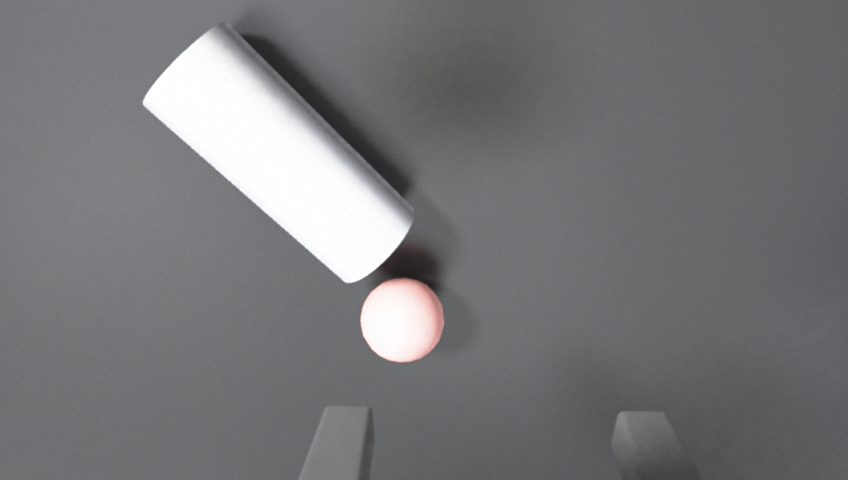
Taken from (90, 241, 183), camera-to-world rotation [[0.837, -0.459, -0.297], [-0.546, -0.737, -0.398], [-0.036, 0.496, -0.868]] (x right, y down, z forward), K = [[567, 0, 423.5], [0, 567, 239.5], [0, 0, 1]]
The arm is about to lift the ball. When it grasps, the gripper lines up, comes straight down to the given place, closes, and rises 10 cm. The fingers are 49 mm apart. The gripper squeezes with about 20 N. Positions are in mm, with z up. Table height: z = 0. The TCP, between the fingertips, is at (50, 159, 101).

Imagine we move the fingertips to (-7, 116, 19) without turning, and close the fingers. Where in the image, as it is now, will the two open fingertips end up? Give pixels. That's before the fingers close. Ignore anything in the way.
(343, 381) and (468, 383)

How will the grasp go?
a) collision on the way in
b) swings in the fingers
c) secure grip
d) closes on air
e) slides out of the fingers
d

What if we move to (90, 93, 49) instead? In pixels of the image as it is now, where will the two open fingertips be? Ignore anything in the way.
(620, 377) and (782, 380)

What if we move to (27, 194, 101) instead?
(175, 358) and (428, 362)

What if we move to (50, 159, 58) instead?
(391, 302) and (573, 304)

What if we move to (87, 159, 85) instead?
(524, 305) and (762, 307)

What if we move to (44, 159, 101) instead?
(349, 435) and (586, 440)

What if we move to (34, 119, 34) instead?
(426, 361) and (570, 363)
